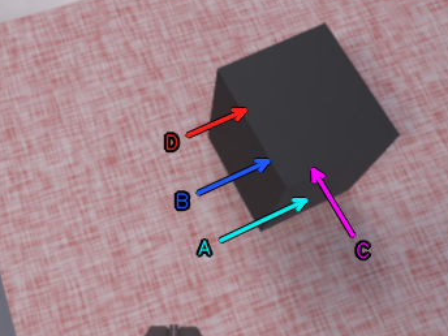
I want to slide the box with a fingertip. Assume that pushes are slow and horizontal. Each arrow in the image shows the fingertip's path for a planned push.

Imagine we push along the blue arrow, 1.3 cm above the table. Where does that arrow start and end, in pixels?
From [198, 192] to [267, 161]

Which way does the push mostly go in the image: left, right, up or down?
right

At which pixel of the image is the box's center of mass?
[290, 135]

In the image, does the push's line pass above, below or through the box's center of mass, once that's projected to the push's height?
Through it

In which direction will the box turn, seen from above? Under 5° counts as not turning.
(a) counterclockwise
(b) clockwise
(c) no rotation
c
